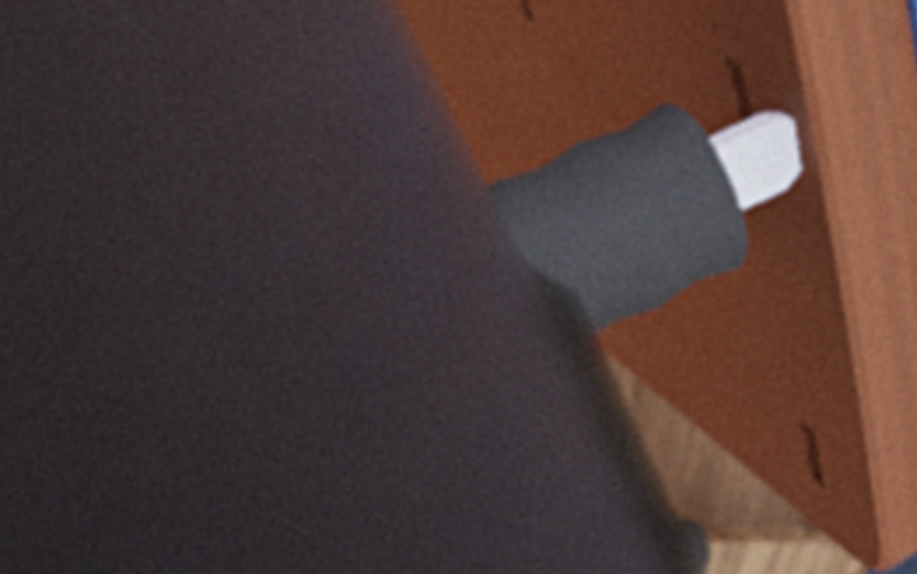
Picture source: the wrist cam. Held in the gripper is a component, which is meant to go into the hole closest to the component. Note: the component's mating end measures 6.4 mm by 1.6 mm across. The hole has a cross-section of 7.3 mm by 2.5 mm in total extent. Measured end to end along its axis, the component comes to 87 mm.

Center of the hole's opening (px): (740, 98)
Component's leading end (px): (792, 142)
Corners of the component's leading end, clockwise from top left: (784, 114), (792, 120), (799, 170), (791, 164)
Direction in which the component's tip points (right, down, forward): [0.89, -0.44, 0.10]
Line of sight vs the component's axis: 65°
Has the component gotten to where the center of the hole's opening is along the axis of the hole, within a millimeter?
Yes
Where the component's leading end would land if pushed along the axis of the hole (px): (794, 141)
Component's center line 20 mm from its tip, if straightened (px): (584, 253)
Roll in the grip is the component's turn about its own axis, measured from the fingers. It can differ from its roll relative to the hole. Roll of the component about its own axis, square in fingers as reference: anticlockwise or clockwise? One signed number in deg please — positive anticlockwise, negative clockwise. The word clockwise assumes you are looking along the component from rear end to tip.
-21
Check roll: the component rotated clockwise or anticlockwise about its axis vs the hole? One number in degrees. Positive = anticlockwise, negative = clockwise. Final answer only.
-3
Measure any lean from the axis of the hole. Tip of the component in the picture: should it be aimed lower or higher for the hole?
higher
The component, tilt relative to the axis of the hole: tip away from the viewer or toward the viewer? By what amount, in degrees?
Toward, 2°
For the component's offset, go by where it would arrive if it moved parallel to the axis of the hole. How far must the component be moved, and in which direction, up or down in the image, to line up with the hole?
5.1 mm up
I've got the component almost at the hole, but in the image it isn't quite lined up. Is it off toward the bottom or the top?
bottom
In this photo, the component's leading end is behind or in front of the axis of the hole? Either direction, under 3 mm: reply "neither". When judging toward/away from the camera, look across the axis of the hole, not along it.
In front
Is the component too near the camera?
Yes
